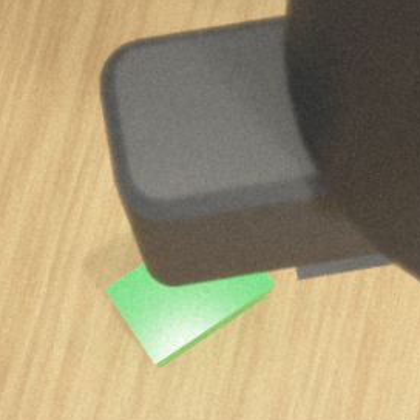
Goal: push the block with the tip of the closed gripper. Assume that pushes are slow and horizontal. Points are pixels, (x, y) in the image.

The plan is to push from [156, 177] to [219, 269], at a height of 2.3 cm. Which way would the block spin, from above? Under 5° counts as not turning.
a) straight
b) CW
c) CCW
b
